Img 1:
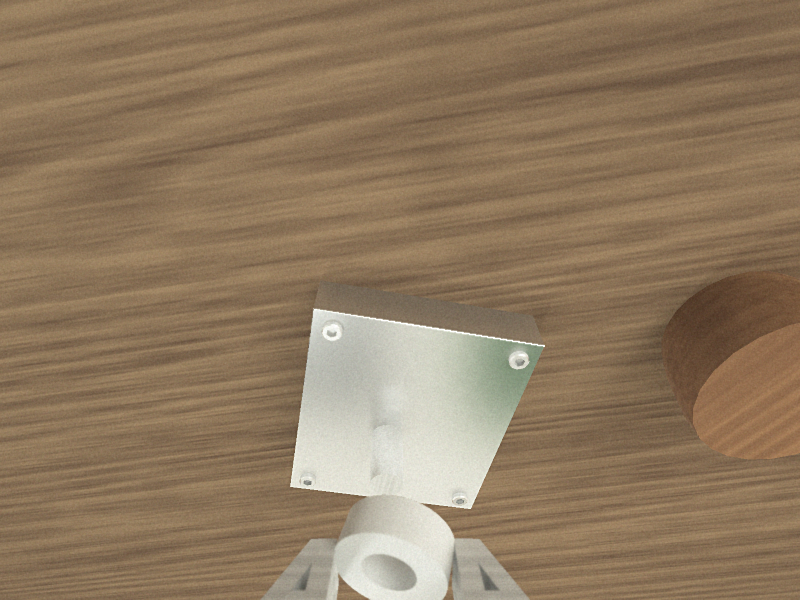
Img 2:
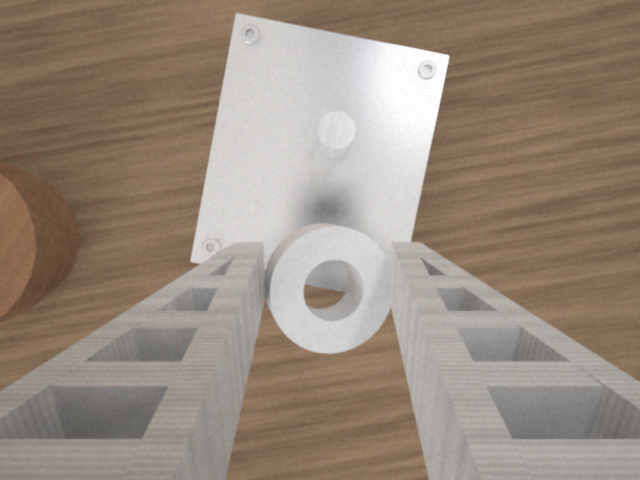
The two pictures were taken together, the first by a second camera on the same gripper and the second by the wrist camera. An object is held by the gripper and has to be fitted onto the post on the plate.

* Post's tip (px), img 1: [386, 484]
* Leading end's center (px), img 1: [400, 532]
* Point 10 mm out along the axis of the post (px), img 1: [385, 517]
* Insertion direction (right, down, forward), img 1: [0.00, -0.55, 0.84]
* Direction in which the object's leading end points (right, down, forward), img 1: [0.25, -0.49, 0.83]
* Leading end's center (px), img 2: [321, 281]
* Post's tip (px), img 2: [336, 130]
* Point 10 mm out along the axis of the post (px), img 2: [337, 121]
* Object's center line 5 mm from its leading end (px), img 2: [329, 286]
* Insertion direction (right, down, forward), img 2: [0.00, -0.05, 1.00]
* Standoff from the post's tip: 35.0 mm
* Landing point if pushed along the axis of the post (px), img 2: [323, 261]
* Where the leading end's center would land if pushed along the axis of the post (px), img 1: [399, 397]
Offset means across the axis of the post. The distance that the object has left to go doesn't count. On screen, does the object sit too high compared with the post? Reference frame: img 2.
No
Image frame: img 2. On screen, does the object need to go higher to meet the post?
Yes
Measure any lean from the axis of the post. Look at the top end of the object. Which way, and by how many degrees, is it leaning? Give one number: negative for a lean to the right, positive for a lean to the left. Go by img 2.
-15°
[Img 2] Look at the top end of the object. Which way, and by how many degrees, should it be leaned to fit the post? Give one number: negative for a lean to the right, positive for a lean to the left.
+15°
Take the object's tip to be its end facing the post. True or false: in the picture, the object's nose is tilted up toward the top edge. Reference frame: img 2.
True
